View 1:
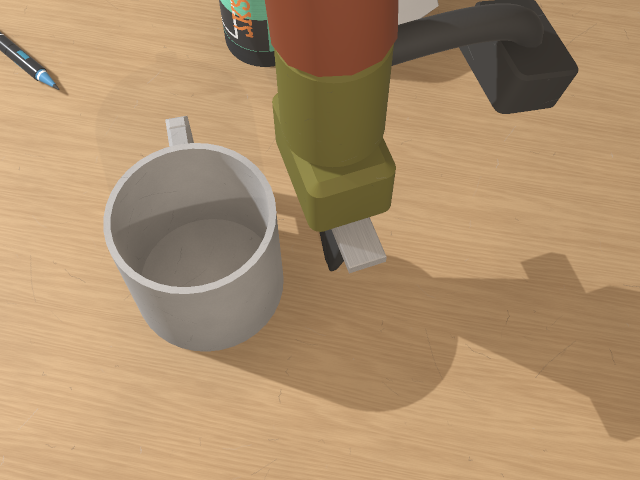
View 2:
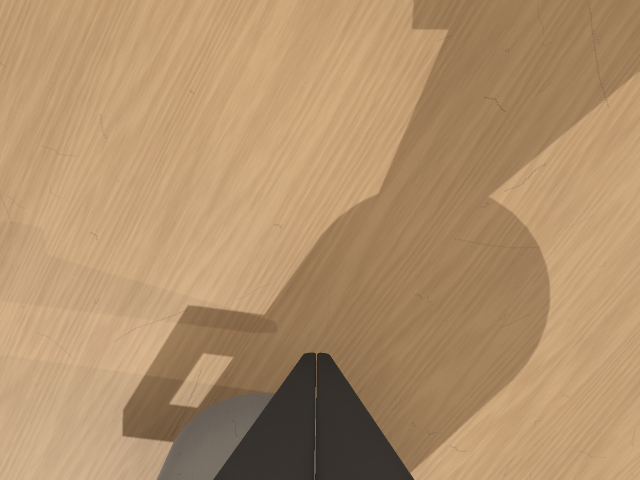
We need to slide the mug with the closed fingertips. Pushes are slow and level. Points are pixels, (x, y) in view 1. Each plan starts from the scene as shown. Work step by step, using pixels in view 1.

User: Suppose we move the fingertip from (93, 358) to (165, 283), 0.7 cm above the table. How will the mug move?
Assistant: Center of mass: (200, 247)
Looking along the push, its line passes 1.2 cm left of the center of mass.
Pushing on the left turns it clockwise.
Answer: It slides, and turns clockwise by about 15° (seen from above).

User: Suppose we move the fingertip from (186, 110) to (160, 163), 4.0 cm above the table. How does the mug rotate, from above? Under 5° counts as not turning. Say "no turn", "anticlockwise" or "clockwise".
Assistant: Center of mass: (200, 247)
Looking along the push, its line passes 3.9 cm right of the center of mass.
Pushing on the right turns it counterclockwise.
Answer: anticlockwise
